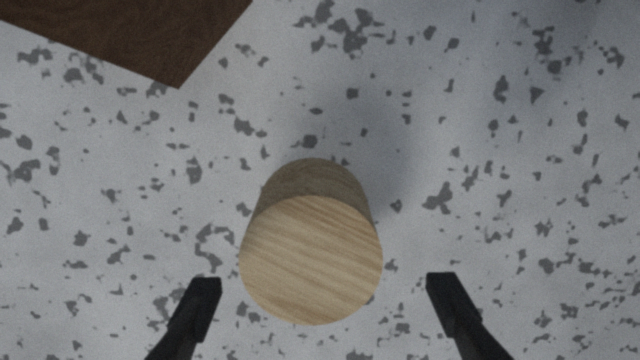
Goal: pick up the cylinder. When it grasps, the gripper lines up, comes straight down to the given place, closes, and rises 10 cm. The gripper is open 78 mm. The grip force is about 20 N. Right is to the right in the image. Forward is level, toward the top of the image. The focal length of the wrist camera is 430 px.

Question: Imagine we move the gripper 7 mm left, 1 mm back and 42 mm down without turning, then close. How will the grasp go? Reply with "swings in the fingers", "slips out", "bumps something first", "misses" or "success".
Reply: success

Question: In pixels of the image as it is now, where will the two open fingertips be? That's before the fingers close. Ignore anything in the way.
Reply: [226, 240] and [389, 237]

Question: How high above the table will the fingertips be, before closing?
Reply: 35 mm
